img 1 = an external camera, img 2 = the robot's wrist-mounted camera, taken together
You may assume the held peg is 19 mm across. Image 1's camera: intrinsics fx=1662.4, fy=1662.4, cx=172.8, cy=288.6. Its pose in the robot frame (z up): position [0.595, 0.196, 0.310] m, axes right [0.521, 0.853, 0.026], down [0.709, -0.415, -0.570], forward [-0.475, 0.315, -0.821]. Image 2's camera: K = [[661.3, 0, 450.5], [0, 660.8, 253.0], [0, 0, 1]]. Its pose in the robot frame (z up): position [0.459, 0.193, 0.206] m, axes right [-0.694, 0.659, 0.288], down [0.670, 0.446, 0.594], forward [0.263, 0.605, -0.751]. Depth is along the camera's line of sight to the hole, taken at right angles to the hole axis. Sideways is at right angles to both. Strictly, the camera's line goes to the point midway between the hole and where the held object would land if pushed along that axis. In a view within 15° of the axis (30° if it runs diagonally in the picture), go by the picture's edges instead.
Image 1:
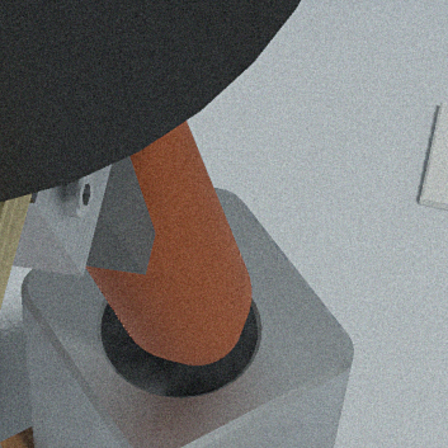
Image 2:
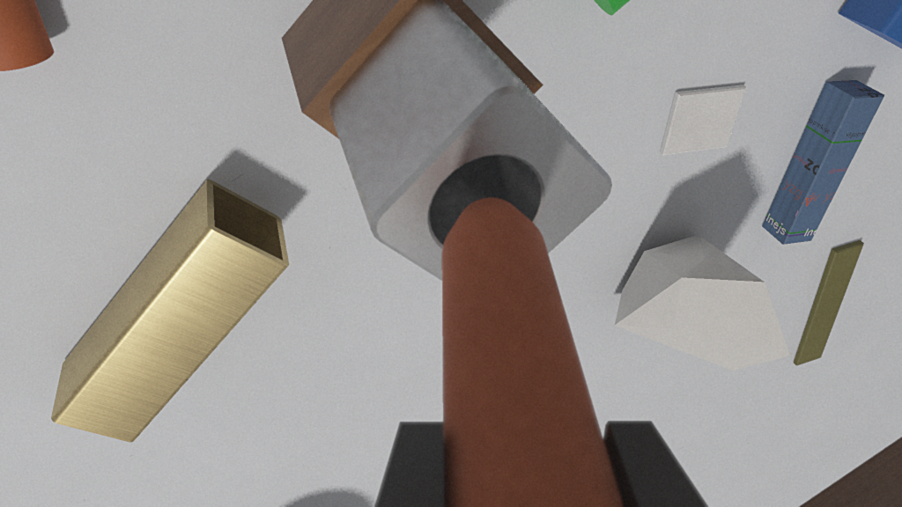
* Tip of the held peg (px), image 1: (199, 323)
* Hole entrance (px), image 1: (179, 327)
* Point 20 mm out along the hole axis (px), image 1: (183, 247)
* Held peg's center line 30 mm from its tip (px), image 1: (158, 245)
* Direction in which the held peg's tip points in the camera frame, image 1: [0.19, 0.36, 0.92]
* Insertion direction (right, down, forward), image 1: [-0.03, 0.57, 0.82]
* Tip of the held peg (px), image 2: (489, 227)
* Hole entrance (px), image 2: (487, 209)
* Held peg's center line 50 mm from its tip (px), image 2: (515, 400)
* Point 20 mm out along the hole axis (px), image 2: (525, 271)
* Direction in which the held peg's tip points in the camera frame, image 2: [-0.02, -0.49, 0.87]
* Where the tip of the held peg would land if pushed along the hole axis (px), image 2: (486, 221)
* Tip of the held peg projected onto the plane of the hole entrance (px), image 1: (198, 331)
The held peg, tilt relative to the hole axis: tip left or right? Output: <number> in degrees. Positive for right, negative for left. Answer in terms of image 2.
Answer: 10
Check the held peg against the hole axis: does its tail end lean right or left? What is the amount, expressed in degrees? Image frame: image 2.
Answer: Left, 10 deg
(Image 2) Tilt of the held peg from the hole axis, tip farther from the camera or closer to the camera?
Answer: Farther
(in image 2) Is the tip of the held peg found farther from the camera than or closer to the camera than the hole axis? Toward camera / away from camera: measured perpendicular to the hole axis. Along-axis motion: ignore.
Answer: Farther
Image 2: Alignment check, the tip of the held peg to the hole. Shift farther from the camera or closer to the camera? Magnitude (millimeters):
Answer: Closer, 3 mm
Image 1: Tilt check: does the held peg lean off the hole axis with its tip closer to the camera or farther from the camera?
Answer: Farther
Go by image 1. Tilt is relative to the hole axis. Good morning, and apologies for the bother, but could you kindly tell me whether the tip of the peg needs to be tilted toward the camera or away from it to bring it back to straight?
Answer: Toward
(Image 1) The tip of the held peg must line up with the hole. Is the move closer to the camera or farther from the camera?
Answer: Farther
